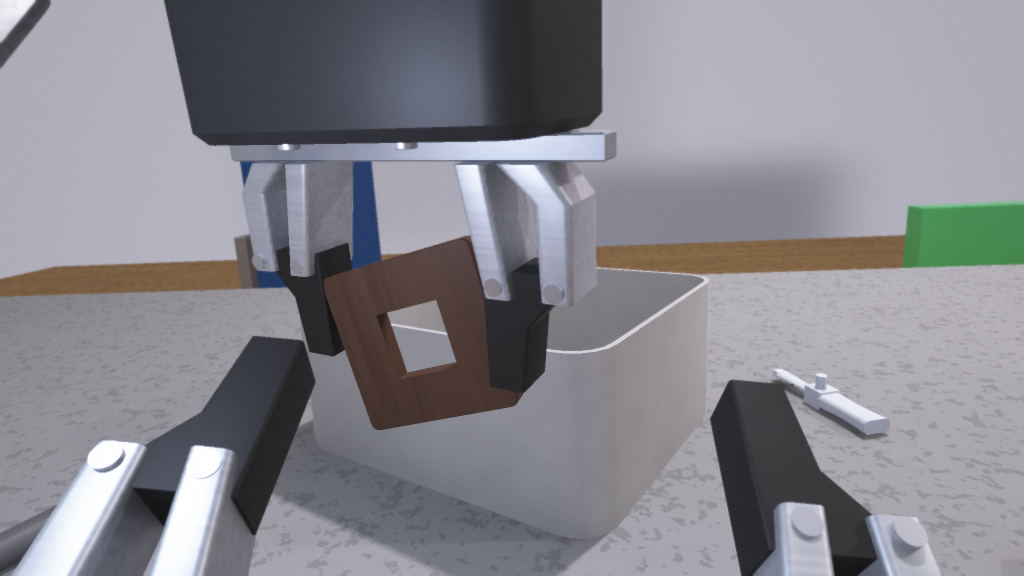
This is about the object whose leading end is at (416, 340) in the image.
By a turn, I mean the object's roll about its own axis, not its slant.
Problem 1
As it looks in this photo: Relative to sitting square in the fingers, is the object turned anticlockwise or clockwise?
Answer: anticlockwise

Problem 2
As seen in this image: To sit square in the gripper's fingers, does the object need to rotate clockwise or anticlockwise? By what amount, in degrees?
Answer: 17° clockwise

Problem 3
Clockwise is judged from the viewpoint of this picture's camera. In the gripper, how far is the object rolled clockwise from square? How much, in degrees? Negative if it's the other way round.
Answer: -17
